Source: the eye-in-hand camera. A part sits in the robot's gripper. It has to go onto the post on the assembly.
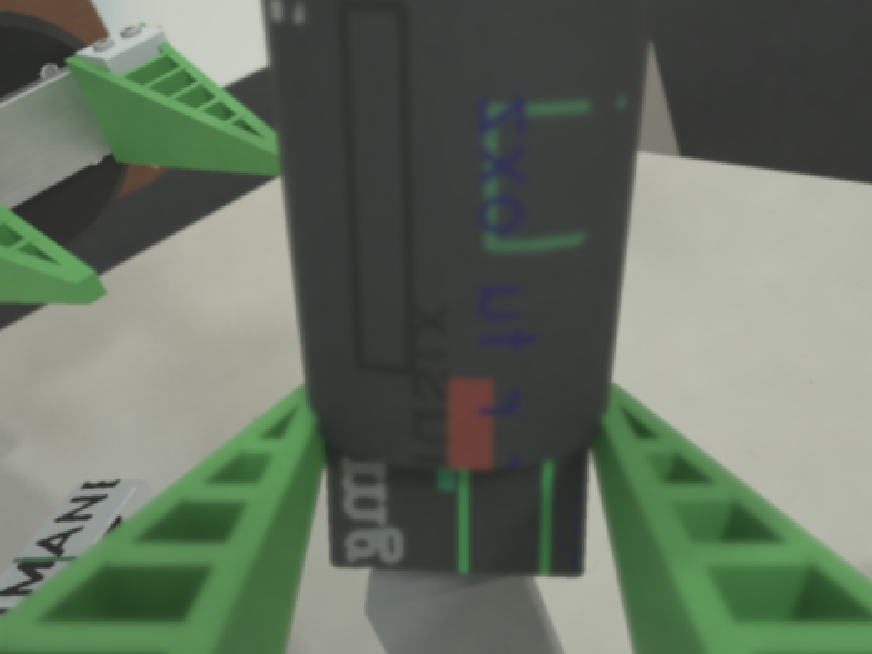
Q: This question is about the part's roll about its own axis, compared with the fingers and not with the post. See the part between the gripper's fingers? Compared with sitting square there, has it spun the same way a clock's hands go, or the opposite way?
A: It has spun the same way as a clock's hands, by 3.8°.
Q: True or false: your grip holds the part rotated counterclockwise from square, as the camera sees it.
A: False
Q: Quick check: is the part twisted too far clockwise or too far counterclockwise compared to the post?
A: clockwise
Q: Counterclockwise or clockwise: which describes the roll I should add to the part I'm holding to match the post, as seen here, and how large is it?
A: Counterclockwise, 3.8°.
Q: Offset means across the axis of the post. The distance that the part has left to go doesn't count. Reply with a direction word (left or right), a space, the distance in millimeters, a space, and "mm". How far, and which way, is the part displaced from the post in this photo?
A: right 4.2 mm
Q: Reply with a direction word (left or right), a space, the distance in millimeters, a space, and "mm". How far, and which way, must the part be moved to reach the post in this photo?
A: left 4.2 mm
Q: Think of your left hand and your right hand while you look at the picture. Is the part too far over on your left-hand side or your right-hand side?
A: It's too far over on the right-hand side.
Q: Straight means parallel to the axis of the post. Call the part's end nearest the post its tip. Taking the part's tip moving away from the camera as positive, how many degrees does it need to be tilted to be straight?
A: 3.4°
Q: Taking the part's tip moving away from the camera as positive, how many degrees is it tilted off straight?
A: -3.4°
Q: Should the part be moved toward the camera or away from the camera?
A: away from the camera
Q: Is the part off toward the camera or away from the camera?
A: toward the camera
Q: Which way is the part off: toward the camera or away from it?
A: Toward the camera, 4.0 mm.
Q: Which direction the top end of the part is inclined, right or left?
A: It is inclined to the right.
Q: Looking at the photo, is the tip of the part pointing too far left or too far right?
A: It's pointing too far left.
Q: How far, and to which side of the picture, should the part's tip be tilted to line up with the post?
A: 20.5° to the right
